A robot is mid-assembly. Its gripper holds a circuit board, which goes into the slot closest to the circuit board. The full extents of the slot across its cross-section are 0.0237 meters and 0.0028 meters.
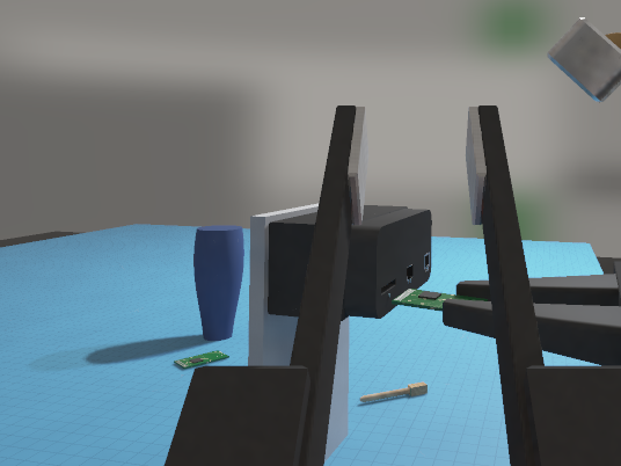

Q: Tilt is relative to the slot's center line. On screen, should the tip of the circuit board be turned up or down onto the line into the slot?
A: down
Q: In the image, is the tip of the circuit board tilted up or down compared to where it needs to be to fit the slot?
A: up
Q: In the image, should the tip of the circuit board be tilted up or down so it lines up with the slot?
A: down
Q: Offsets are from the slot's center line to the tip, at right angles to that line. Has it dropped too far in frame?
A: Yes
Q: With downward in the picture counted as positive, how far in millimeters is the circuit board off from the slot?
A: +4.2 mm
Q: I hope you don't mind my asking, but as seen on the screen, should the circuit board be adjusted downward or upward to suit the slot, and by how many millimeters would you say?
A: Upward, 4.2 mm
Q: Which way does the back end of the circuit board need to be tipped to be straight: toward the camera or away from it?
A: The back end needs to be tipped away from the camera.
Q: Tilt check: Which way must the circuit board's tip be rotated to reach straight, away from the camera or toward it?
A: The tip must be rotated 5° toward the camera.
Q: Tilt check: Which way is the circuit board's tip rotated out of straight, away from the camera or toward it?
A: The tip is rotated 5° away from the camera.
